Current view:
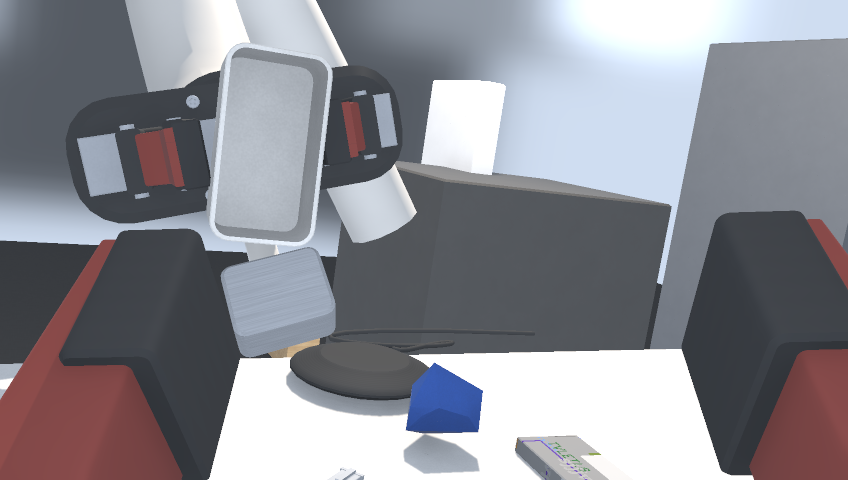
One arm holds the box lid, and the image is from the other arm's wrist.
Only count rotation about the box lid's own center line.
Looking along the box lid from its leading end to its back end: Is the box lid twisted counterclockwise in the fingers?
no

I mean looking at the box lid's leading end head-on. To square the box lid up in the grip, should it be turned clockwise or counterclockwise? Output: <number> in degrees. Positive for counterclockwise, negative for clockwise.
+17
